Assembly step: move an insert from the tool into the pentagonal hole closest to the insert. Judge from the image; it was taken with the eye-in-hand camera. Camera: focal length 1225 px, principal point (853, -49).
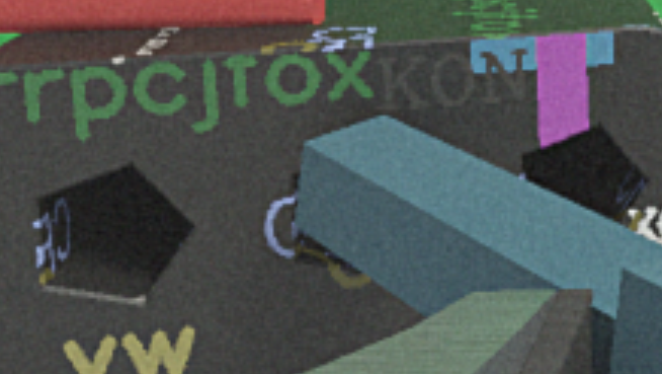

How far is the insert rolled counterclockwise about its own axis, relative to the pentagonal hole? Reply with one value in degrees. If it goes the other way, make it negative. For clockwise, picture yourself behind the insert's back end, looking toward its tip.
-10

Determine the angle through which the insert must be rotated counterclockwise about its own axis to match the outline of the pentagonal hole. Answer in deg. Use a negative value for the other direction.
+10

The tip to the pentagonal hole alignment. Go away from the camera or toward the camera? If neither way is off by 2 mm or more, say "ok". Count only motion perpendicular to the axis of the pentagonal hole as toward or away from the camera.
away

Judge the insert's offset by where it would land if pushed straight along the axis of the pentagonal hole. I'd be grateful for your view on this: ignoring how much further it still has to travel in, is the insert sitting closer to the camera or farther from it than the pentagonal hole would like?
closer

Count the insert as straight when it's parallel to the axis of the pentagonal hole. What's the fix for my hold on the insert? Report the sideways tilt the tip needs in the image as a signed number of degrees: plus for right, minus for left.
26°

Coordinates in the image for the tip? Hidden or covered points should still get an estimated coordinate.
(353, 178)

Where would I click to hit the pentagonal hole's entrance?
(357, 212)

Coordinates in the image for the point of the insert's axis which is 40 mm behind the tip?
(577, 307)

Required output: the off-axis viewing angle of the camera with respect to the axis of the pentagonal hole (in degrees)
20°

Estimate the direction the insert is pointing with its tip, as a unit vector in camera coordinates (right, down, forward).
[-0.70, -0.11, 0.71]

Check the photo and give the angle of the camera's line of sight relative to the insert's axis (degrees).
27°

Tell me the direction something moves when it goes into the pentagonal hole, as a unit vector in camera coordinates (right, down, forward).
[-0.30, -0.14, 0.94]

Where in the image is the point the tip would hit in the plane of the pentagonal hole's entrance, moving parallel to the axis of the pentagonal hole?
(357, 163)

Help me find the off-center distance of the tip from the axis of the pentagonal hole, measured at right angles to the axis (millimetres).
5.1 mm
